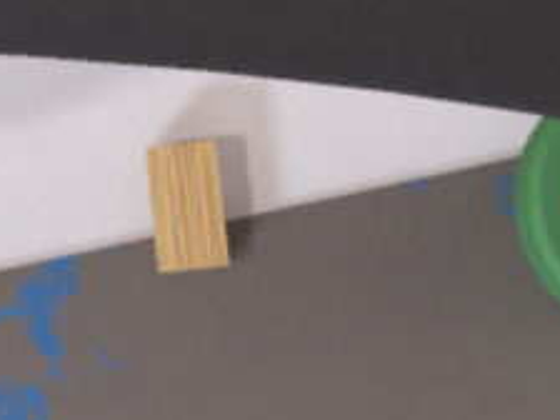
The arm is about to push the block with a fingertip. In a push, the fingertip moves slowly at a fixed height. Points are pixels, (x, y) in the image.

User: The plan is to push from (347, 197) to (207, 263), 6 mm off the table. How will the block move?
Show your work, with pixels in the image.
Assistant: In the image, it goes mostly left.
The center of mass is at (186, 207).
The push's line passes below the center of mass.
Pushing left, below the center of mass, turns it clockwise.
Answer: It slides, and turns clockwise by about 30° (seen from above).
